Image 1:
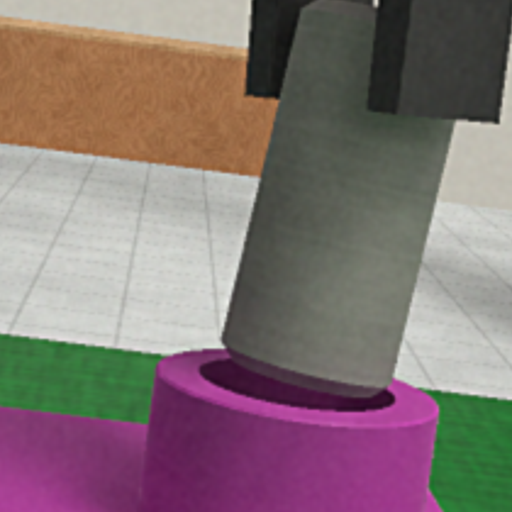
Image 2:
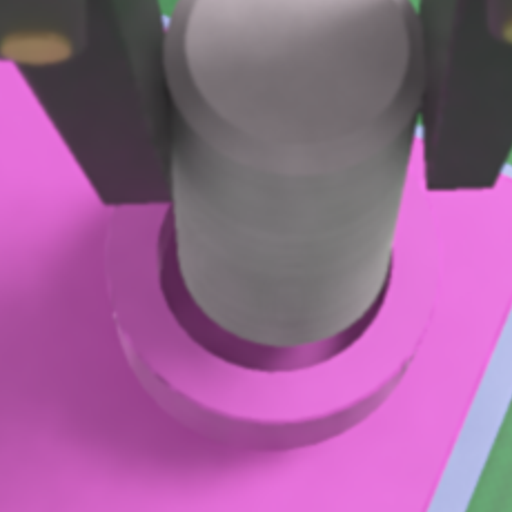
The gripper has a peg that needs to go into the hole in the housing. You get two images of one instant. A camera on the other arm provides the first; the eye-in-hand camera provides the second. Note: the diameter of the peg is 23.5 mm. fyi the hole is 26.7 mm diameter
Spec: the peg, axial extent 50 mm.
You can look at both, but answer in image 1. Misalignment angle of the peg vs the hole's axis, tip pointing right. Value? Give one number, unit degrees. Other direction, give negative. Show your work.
Tip at [301, 375]
30 mm back along its center line: [355, 158]
If it were straight, that would be at [332, 154]
The difference has a component of 23.3 px right
At about 7.54 px/mm, that's 23.3 / 7.54 = 3.1 mm
Its top leans asin(3.1 / 30) = 6° that way, so its tip points left
Answer: -6
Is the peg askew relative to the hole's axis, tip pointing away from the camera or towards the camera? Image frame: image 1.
Towards
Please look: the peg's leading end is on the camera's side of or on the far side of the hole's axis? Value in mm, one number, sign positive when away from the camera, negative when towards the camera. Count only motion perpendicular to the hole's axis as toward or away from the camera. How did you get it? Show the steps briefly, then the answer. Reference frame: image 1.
Image 1: tip at [301, 375], hole at [296, 383]
Image 2: tip at [284, 253], hole at [275, 256]
Let g be the gap along the axis, d the offset away from image 1's camera, and s the offset to the right in image 1
s ≈ 0.5 mm
In image 1 it looks 1.2 mm out along the axis: 0.98 g + 0.22 d = 1.2
In image 2 it looks 0.9 mm across the axis (right is positive): -0.9 d + 0.43 s = 0.9
Solving: g = 1.4 mm, d = -0.8 mm
Answer: -0.8
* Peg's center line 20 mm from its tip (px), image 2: [288, 181]
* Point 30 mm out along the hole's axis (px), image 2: [283, 180]
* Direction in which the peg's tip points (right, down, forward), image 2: [-0.11, 0.35, 0.93]
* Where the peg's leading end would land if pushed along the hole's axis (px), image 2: [283, 256]
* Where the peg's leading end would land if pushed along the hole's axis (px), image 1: [300, 385]
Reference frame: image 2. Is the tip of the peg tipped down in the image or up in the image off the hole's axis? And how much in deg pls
7 degrees down
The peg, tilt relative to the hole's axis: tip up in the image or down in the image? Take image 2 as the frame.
Down
